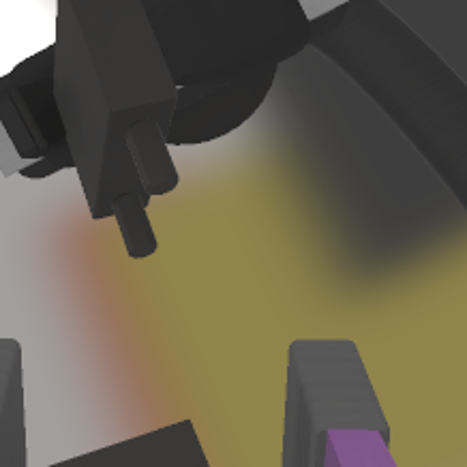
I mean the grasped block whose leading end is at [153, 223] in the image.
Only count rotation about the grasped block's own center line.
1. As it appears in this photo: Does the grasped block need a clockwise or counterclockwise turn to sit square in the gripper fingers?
Counterclockwise
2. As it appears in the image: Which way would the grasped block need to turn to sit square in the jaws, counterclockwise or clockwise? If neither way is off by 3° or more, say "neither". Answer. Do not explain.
Counterclockwise
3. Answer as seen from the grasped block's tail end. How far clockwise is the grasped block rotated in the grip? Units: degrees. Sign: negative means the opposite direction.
-30
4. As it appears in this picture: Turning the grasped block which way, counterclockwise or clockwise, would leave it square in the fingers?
Counterclockwise
